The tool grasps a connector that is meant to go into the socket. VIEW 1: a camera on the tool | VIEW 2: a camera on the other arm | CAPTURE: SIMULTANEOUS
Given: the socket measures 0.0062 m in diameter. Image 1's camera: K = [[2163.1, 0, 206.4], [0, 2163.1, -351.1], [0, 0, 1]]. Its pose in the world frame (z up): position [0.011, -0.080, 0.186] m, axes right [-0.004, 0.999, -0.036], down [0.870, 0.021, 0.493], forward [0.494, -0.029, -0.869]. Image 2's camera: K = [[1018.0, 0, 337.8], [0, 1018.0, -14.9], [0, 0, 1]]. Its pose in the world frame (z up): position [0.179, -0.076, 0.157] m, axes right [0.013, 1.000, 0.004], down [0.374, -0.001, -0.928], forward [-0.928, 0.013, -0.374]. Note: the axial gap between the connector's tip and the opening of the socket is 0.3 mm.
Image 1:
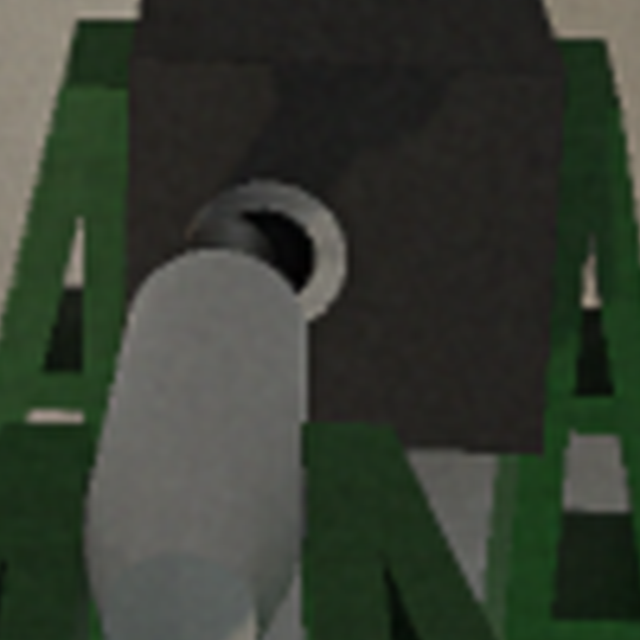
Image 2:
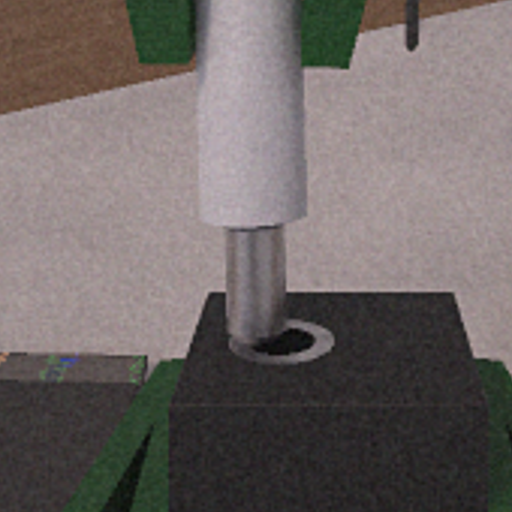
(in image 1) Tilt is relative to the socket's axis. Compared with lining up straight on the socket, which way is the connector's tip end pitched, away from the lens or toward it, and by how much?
Away from the lens, 5°
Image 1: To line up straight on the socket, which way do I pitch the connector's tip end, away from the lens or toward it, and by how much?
Toward the lens, 5°
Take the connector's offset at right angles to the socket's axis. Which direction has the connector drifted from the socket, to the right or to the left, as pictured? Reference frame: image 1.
It has drifted to the left.
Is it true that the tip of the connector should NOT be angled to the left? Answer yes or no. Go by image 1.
no
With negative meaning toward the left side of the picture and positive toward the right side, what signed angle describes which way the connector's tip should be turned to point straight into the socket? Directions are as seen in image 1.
-2°
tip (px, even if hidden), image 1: (227, 258)
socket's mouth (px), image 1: (264, 258)
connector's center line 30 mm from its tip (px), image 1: (194, 515)
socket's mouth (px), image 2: (281, 341)
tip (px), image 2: (257, 337)
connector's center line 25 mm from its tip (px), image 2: (250, 61)
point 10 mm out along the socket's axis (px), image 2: (281, 232)
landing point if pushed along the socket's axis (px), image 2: (257, 341)
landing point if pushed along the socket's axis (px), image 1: (227, 255)
